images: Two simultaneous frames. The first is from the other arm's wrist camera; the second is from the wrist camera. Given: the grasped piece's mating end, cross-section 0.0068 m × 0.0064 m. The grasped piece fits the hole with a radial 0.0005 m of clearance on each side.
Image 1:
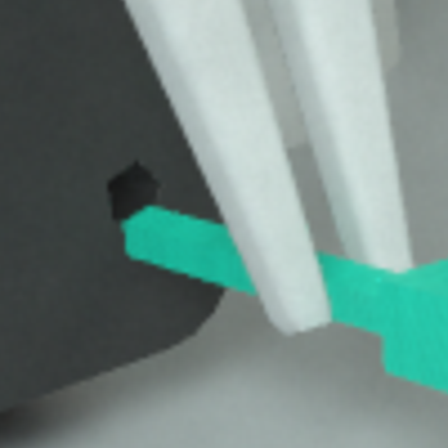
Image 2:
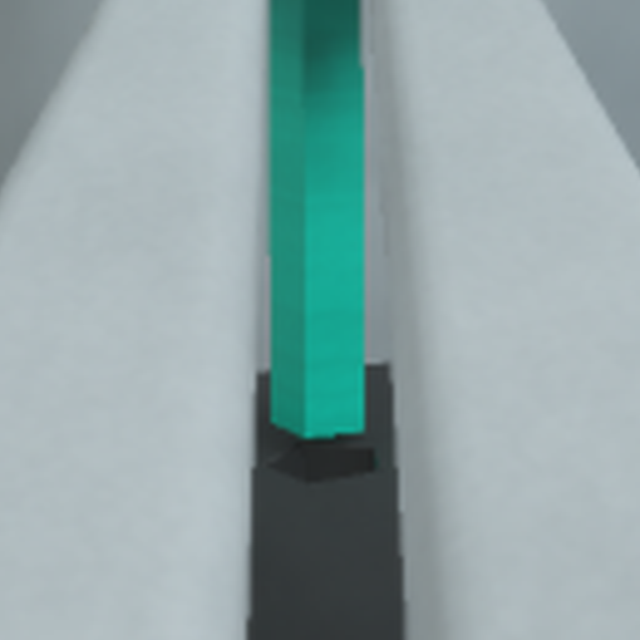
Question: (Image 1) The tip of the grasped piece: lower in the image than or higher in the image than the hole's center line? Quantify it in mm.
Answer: lower, 4.4 mm
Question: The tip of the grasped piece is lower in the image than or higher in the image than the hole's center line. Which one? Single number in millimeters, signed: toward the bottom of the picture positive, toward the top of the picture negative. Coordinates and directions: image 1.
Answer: 4.4
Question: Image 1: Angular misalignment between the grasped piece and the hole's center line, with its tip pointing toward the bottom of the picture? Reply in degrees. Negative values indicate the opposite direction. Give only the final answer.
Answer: -1
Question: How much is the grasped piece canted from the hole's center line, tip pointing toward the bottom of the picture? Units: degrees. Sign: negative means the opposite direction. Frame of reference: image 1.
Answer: -1
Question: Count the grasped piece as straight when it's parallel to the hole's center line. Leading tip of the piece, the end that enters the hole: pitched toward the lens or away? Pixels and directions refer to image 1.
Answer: Away
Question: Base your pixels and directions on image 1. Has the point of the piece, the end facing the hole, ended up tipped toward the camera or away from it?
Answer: Away from it
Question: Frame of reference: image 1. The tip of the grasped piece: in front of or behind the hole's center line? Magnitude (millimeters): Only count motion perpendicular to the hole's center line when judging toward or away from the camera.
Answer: behind, 2.2 mm
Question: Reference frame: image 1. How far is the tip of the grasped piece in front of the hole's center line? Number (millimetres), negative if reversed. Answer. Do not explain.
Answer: -2.2
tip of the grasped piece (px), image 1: (145, 234)
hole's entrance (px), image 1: (134, 194)
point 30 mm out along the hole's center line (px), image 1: (278, 228)
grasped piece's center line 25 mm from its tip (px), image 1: (258, 267)
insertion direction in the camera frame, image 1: [-0.60, -0.14, 0.79]
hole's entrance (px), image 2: (325, 460)
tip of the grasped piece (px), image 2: (321, 421)
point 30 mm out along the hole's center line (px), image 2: (309, 40)
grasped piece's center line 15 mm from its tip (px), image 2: (321, 221)
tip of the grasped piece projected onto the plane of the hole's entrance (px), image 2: (322, 436)
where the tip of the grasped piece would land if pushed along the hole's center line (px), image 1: (139, 232)
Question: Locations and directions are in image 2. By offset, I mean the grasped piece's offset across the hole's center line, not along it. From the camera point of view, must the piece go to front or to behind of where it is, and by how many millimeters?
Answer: To front, 4.9 mm
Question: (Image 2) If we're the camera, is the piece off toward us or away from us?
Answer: away from us
